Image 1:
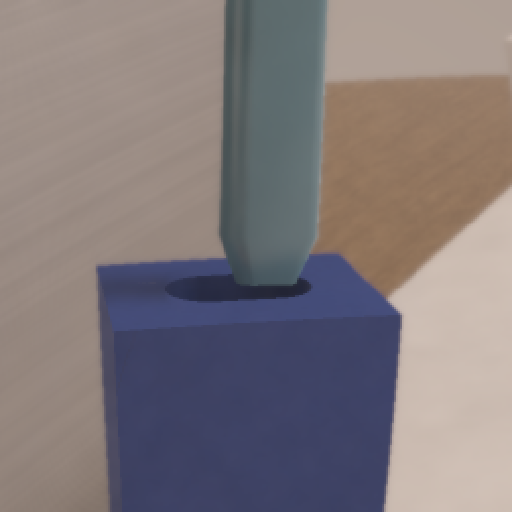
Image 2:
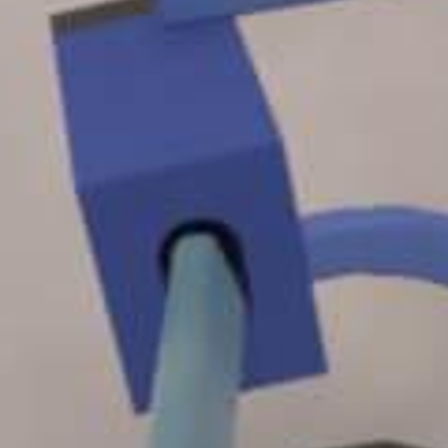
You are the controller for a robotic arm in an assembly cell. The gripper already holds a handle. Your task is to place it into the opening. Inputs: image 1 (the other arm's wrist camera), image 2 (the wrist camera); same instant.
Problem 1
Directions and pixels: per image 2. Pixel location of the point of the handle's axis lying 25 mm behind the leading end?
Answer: (196, 408)
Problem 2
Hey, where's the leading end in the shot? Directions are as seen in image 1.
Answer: (266, 282)
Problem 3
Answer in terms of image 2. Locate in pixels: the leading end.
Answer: (211, 262)
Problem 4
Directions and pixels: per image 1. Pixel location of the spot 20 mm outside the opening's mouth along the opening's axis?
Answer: (239, 51)
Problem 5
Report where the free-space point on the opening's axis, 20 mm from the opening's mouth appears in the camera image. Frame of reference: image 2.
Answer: (237, 406)
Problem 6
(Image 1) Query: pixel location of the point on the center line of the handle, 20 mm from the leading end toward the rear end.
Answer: (275, 46)
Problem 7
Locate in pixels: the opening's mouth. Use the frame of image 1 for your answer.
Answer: (239, 286)
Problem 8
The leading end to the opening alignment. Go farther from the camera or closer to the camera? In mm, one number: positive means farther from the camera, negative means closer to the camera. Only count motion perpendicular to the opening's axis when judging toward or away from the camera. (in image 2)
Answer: 2
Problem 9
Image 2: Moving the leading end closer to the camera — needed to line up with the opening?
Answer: no
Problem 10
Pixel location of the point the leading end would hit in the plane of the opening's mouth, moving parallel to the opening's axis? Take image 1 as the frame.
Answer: (266, 288)
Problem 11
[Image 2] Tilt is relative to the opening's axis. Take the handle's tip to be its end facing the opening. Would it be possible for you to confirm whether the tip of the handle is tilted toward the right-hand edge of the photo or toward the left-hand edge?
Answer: It is tilted toward the right-hand edge.
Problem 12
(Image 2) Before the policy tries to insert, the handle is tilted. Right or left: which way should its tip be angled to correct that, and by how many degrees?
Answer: Left, 9 degrees
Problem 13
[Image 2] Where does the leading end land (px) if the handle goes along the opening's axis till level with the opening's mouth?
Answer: (211, 259)
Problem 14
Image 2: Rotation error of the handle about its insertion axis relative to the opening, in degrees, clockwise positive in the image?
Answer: -13
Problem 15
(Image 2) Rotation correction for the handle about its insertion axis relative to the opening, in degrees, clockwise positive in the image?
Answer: +13
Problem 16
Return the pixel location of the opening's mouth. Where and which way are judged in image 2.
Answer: (206, 283)
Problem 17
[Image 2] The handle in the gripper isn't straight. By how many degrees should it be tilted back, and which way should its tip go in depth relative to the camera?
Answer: 4°, tip toward the camera
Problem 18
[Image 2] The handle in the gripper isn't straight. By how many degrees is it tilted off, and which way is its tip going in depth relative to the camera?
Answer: 4°, tip away from the camera
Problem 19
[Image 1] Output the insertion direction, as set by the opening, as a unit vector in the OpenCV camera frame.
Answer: [0.03, 0.86, 0.50]
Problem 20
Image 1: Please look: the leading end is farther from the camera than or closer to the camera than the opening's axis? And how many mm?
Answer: 0 mm
